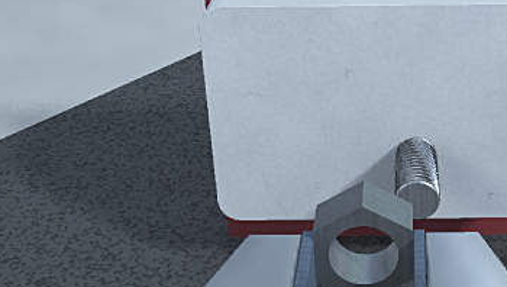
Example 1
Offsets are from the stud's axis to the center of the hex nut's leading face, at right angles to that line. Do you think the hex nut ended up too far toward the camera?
Yes

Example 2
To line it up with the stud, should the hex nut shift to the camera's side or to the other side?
the other side

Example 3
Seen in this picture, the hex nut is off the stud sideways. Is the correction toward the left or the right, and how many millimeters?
Toward the right, 7.9 mm
